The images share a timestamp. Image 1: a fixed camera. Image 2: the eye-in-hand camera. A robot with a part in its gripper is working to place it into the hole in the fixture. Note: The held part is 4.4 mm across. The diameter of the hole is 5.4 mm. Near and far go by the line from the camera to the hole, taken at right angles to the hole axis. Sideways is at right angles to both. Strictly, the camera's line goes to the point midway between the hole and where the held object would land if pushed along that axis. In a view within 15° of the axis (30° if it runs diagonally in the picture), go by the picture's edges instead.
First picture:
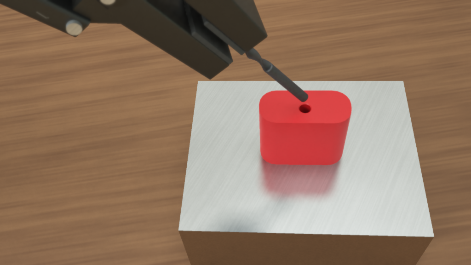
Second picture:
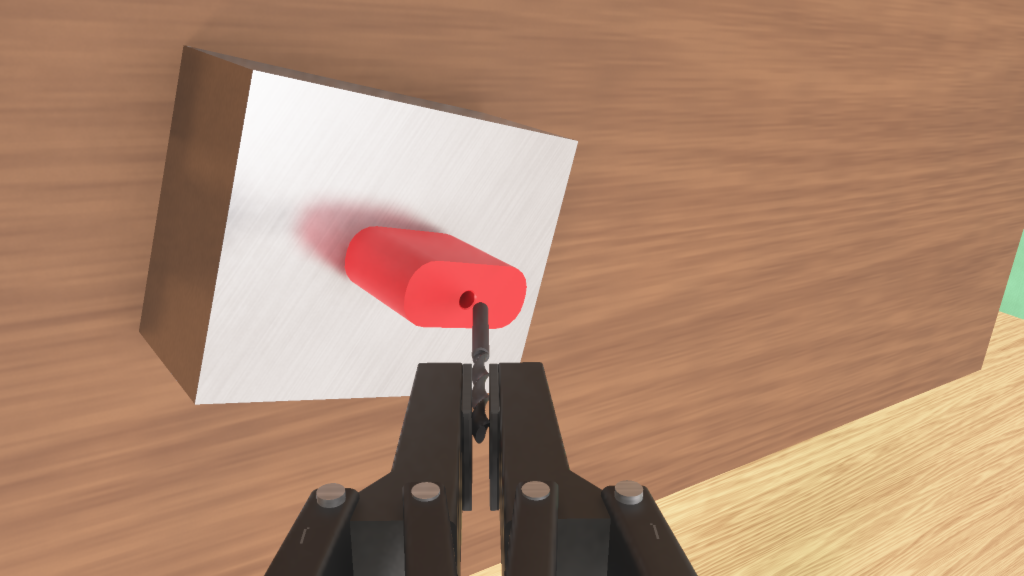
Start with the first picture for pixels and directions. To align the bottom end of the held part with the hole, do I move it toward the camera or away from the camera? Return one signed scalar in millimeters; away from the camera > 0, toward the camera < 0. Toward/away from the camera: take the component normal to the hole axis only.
0.1
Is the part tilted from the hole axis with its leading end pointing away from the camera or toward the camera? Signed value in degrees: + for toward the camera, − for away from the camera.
-13
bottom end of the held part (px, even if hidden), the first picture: (304, 98)
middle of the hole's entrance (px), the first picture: (305, 108)
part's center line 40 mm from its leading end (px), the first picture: (253, 55)
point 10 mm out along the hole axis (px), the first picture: (306, 94)
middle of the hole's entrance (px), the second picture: (467, 299)
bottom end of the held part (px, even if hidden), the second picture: (480, 308)
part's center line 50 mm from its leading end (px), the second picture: (480, 395)
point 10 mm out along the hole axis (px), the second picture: (487, 311)
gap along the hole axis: 7.4 mm
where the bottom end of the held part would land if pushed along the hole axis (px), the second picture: (465, 300)
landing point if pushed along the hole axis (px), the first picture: (303, 108)
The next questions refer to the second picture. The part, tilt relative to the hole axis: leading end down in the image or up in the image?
up
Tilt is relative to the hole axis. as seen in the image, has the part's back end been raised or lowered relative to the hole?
it's been lowered.
